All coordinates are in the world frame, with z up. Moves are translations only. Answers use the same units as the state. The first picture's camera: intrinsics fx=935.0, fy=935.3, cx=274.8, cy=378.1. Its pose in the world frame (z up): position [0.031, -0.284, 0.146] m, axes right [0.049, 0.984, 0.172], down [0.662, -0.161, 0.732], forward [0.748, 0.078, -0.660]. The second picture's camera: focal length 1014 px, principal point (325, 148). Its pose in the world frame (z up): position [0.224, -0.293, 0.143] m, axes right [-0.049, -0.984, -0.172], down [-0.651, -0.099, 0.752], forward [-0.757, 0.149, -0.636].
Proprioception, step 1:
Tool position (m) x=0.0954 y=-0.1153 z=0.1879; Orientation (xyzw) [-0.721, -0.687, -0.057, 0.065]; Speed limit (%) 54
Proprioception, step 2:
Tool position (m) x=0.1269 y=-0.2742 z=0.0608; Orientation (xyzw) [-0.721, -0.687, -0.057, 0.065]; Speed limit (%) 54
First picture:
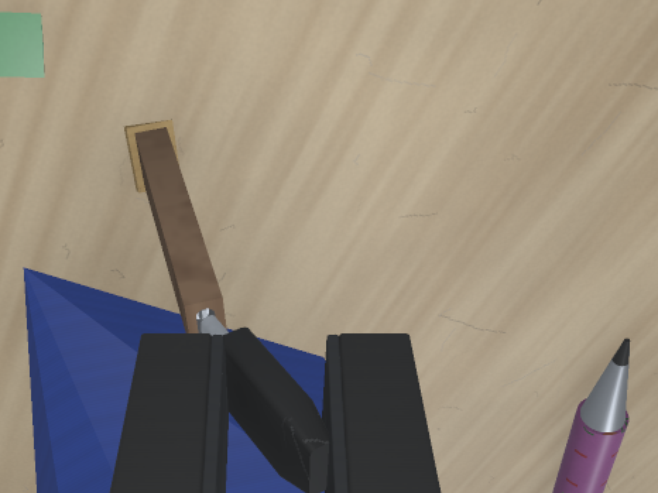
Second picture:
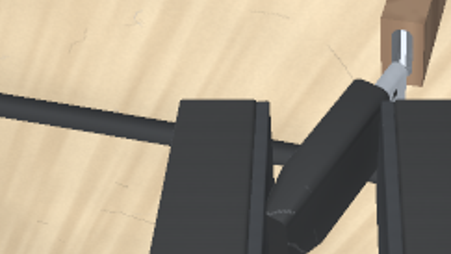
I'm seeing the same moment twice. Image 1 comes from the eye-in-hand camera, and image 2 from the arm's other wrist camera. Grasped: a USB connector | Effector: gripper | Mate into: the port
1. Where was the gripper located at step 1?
x=0.0954 y=-0.1153 z=0.1879
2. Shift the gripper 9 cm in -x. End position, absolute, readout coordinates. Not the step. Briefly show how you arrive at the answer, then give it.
Now at x=0.1269 y=-0.2742 z=0.0608
Move by x=-0.0900 y=0.0000 z=0.0000
x: 0.1269 - 0.0900 = 0.0369
y: -0.2742 + 0.0000 = -0.2742
z: 0.0608 + 0.0000 = 0.0608
Answer: x=0.0369 y=-0.2742 z=0.0608
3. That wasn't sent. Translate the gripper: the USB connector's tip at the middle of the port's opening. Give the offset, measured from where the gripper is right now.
x=0.0022 y=0.0000 z=-0.0034
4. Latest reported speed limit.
54%
